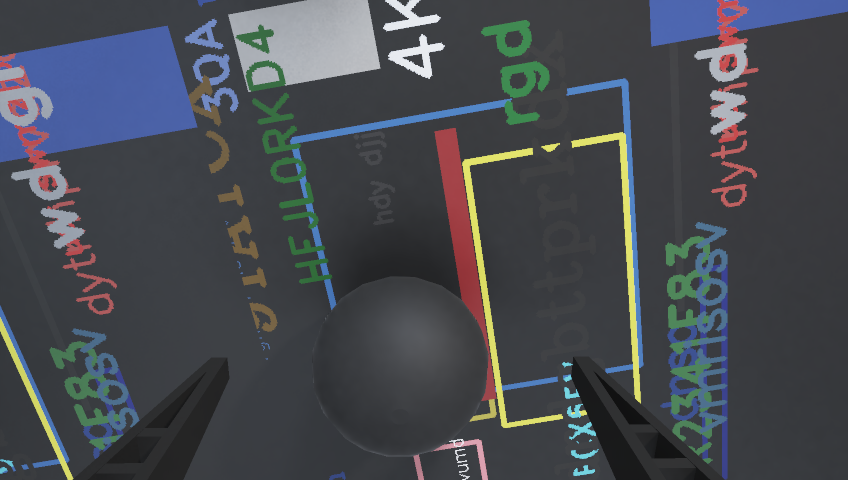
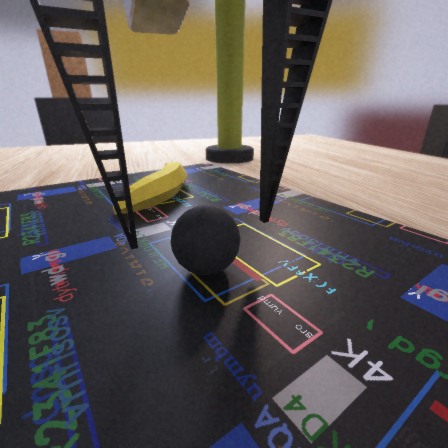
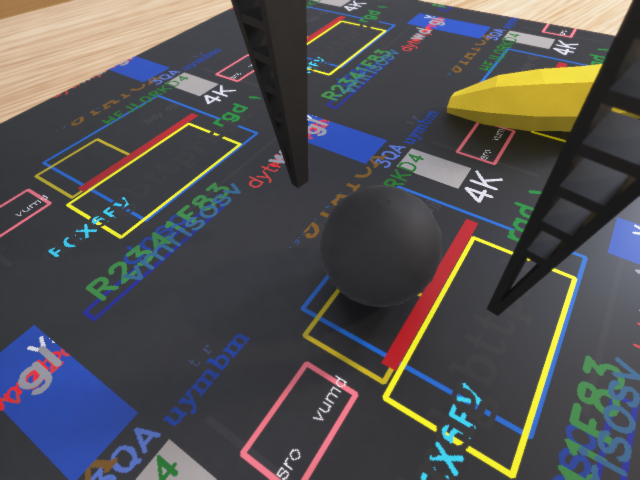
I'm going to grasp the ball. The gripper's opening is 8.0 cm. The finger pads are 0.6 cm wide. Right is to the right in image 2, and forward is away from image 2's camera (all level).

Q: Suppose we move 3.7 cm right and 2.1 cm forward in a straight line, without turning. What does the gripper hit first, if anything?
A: The ball
